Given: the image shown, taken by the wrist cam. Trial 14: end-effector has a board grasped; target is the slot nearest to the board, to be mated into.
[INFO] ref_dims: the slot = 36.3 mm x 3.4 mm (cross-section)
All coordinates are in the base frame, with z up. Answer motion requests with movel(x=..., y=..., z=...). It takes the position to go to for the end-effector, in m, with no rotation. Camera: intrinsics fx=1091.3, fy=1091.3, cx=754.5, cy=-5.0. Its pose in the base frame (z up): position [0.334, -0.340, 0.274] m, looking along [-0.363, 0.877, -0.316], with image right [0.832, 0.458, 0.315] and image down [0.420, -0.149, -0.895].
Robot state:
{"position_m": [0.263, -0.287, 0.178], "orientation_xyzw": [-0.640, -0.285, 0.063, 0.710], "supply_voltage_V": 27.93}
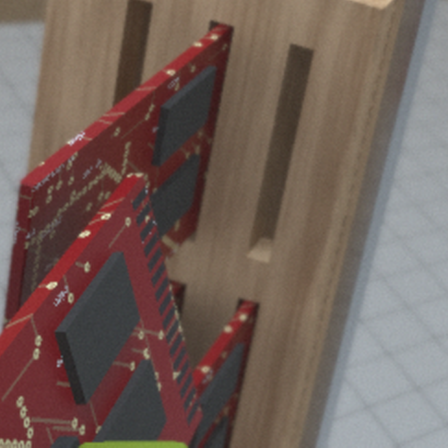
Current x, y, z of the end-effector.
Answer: [0.263, -0.287, 0.178]
